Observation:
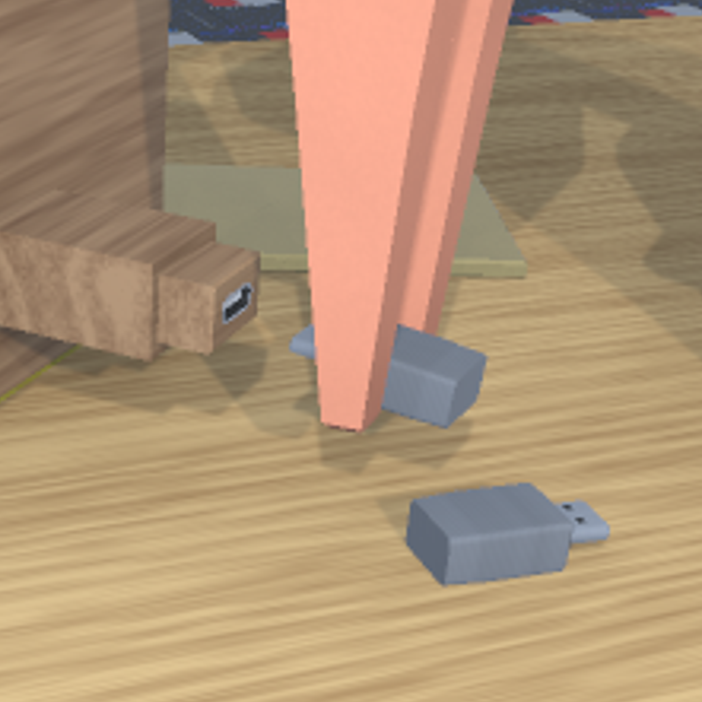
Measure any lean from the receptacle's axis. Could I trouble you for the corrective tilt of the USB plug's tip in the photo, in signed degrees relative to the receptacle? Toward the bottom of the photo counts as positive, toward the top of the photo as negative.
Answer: +5°
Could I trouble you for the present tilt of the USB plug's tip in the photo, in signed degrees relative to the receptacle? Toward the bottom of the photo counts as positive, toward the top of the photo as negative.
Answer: -5°
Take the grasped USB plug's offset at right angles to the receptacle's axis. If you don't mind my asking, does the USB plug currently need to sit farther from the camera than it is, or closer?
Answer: closer
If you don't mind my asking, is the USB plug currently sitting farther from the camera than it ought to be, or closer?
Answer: farther
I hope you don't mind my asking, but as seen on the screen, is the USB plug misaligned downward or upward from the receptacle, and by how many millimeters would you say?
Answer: Downward, 2.4 mm
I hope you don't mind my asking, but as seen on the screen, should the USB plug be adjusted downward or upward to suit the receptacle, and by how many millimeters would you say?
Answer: Upward, 2.4 mm
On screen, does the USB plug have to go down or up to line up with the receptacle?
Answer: Up
